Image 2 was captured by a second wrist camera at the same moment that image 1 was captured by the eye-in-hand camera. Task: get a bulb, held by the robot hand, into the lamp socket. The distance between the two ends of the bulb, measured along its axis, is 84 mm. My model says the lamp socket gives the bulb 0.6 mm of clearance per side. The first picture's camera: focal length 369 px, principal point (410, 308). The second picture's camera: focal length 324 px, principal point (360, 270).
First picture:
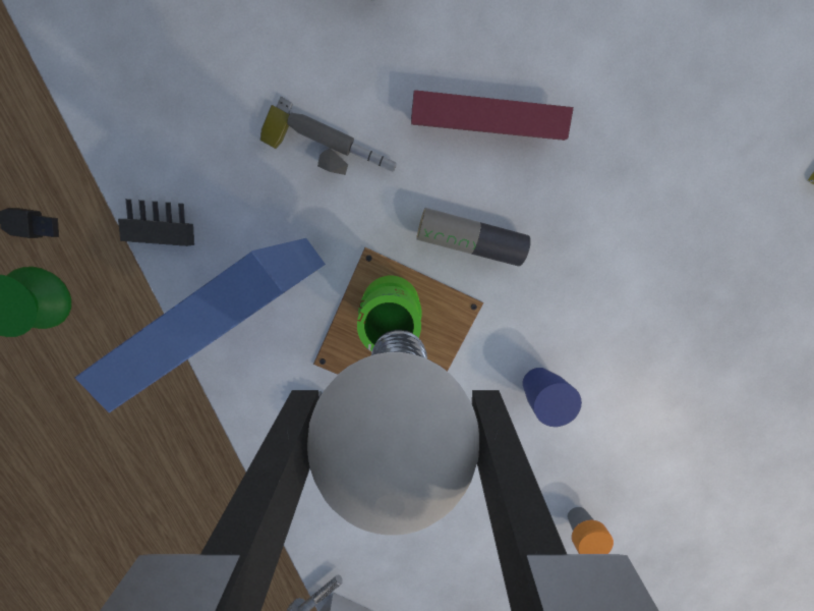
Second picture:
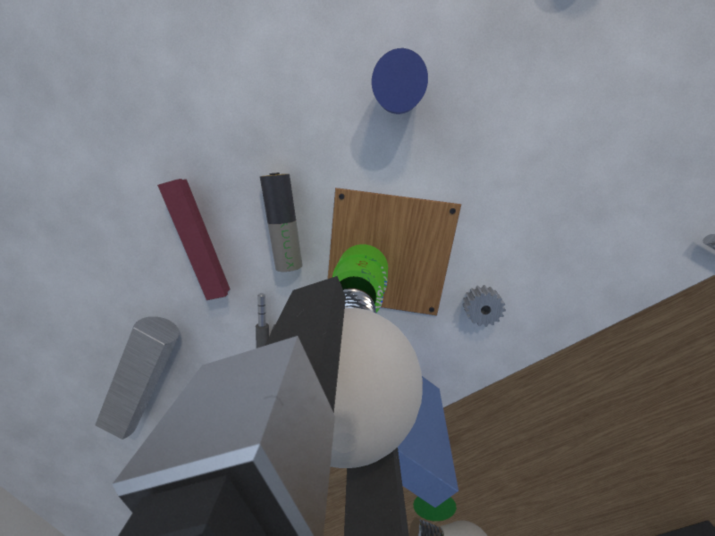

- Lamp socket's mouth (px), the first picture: (389, 326)
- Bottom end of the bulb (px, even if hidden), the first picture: (399, 354)
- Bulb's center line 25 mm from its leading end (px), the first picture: (397, 382)
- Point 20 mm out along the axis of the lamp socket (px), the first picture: (388, 338)
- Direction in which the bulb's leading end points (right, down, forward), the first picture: [0.00, -0.33, 0.94]
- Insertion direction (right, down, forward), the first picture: [-0.04, -0.24, 0.97]
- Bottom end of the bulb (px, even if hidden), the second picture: (351, 310)
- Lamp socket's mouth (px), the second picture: (354, 296)
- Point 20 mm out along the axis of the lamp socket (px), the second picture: (350, 310)
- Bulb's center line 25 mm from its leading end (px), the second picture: (350, 334)
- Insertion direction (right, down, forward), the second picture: [0.10, -0.33, 0.94]
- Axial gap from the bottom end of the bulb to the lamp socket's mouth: 32 mm
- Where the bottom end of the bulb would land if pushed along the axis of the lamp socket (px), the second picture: (358, 287)
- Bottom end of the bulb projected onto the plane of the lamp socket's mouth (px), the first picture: (399, 333)
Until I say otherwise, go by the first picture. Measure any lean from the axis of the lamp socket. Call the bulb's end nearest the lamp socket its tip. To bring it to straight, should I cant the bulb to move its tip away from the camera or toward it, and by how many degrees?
Tip away from the camera, 6°
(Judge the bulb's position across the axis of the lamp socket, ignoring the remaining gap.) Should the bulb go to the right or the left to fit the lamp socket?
It should go to the left.
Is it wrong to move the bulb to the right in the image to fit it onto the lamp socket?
Yes
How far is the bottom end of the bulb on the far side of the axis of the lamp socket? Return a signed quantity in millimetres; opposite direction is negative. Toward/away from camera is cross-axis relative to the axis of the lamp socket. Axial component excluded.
+4
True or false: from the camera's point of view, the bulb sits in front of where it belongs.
False
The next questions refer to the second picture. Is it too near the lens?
Yes
